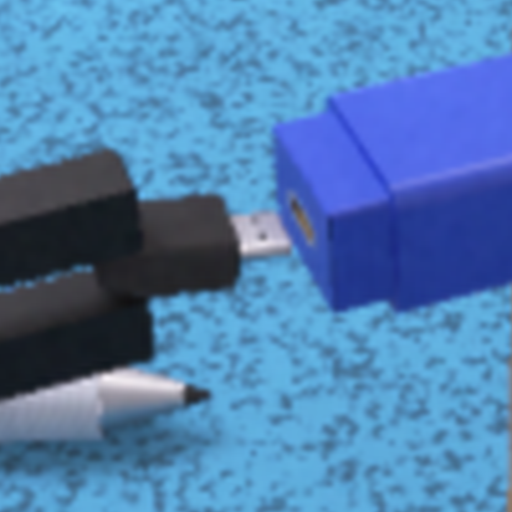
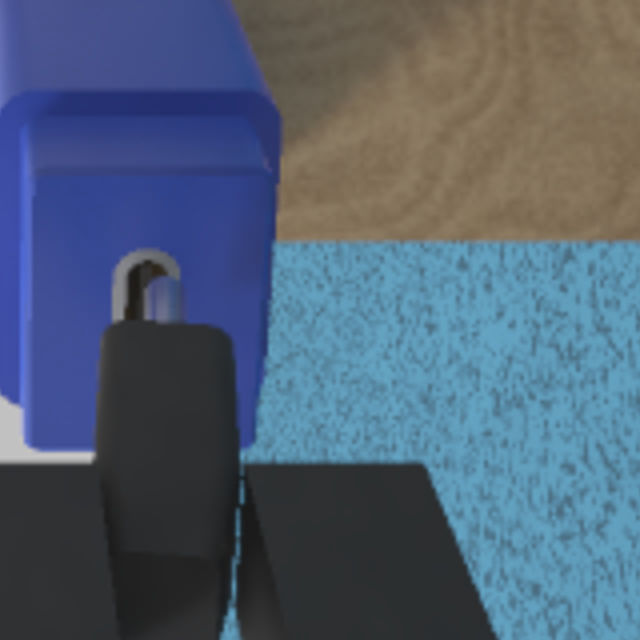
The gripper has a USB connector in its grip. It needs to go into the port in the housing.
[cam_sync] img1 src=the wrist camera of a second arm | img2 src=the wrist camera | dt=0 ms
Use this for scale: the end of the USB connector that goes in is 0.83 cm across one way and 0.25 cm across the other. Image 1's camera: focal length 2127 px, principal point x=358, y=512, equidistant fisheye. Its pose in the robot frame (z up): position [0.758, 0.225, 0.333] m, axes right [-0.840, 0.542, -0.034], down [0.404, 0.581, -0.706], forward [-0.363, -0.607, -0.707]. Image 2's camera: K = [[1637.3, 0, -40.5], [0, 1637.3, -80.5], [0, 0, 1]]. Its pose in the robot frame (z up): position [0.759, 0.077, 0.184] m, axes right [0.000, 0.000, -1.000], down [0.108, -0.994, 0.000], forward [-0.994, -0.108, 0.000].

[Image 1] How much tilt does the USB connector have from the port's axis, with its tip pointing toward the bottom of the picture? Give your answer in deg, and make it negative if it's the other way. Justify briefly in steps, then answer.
Tip at x=283, y=234
10 mm back along its center line: x=205, y=242
If it were straight, that would be at x=207, y=253
The difference has a component of 11.1 px toward the top of the picture
At about 8.03 px/mm, that's 11.1 / 8.03 = 1.4 mm
Its tail end leans asin(1.4 / 10) = 8° that way, so its tip points toward the bottom of the picture
So: +8
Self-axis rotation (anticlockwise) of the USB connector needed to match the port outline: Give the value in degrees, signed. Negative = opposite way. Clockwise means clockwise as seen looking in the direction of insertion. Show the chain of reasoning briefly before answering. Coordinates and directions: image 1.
Across its tip, its midline runs from x=283, y=242 to x=284, y=225
Matched to the port, that would run from x=283, y=242 to x=284, y=225
So it's rolled about 0°
So: 0
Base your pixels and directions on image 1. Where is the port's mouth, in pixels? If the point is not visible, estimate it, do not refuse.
x=302, y=218
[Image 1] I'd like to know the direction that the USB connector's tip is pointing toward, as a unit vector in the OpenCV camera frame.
[0.96, -0.13, 0.25]
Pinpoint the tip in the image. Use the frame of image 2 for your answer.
x=164, y=327
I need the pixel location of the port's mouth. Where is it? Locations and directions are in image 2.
x=145, y=316
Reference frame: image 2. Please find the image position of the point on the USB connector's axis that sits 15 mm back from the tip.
x=163, y=491
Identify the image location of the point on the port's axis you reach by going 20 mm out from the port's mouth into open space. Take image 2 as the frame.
x=184, y=517
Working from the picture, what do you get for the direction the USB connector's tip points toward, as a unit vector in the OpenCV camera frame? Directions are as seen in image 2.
[0.12, -0.39, 0.91]
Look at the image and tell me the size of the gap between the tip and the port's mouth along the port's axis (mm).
2.8 mm
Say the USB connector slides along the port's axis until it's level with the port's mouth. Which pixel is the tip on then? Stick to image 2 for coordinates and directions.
x=159, y=303
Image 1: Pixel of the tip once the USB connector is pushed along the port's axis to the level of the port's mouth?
x=305, y=228
